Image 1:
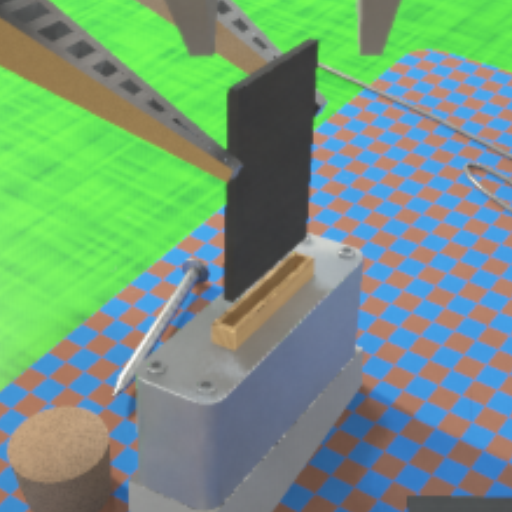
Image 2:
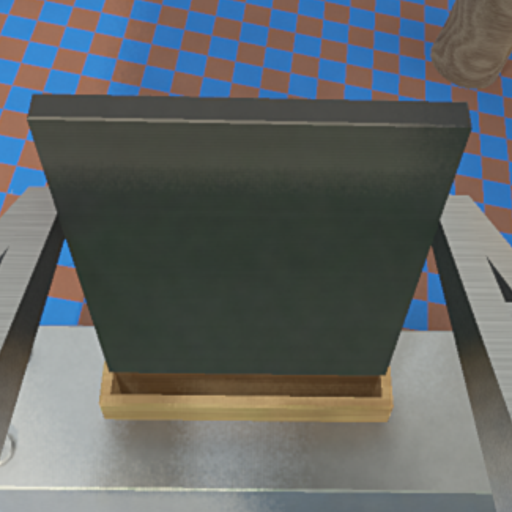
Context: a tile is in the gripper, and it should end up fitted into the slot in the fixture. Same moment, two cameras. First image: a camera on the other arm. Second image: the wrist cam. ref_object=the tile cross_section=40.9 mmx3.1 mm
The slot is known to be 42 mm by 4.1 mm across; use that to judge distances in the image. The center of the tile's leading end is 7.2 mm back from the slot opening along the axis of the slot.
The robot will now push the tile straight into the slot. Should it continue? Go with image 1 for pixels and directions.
Yes. It's lined up and straight, so push it straight in.
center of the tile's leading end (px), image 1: [266, 267]
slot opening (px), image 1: [265, 288]
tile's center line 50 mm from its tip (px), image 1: [273, 103]
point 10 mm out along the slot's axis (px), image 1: [267, 258]
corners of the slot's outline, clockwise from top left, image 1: [219, 322], [295, 254], [307, 258], [232, 326]
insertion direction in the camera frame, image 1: [-0.05, 0.86, 0.52]
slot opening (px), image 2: [247, 383]
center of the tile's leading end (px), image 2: [248, 364]
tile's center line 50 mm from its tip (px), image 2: [250, 178]
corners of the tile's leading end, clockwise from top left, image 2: [111, 353], [384, 356], [385, 376], [109, 373]
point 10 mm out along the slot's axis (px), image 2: [247, 357]
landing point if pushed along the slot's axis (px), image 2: [247, 382]
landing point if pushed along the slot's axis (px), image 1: [266, 288]
